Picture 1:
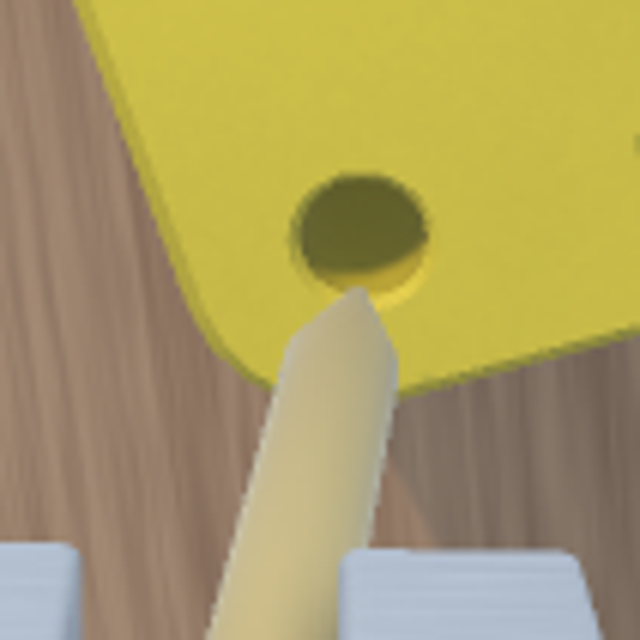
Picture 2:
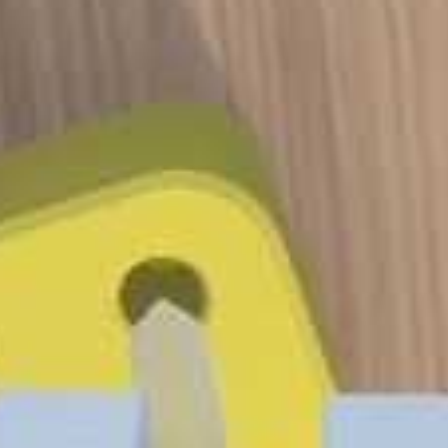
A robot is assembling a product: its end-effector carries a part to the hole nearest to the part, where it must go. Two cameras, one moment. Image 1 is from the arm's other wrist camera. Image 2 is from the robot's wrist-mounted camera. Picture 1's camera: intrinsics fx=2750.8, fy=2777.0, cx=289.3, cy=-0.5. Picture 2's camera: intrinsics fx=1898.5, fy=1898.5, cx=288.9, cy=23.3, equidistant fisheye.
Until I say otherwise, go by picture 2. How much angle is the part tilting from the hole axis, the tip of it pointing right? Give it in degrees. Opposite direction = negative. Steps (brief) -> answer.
Tip at (162, 304)
20 mm back along its center line: (176, 403)
If it were straight, that would be at (160, 403)
The difference has a component of 16.0 px right
At about 14.22 px/mm, that's 16.0 / 14.22 = 1.1 mm
Its back end leans asin(1.1 / 20) = 3° that way, so its tip points left
So: -3
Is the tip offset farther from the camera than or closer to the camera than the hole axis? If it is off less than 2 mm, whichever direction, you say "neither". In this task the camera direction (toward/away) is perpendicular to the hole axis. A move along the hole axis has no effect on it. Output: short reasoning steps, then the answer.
Picture 2: tip at (162, 304), hole at (162, 299)
Picture 1: tip at (358, 293), hole at (362, 242)
Let g be the gap along the axis, d the offset away from picture 2's camera, and s the offset to the right in picture 2
s ≈ 0.0 mm
In picture 2 it looks 0.4 mm out along the axis: 0.35 g + 0.94 d = 0.4
In picture 1 it looks 2.7 mm out along the axis: 0.41 g - 0.91 d + 0.04 s = 2.7
Solving: g = 4.1 mm, d = -1.1 mm
So: neither
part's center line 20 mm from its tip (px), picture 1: (316, 475)
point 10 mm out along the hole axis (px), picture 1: (354, 322)
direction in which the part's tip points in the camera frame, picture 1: [0.12, -0.33, 0.94]
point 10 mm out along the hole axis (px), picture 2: (161, 344)
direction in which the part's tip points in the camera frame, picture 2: [-0.11, -0.21, 0.97]
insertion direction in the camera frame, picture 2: [-0.06, -0.21, 0.98]
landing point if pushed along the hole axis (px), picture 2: (162, 286)
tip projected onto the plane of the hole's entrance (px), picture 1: (361, 261)
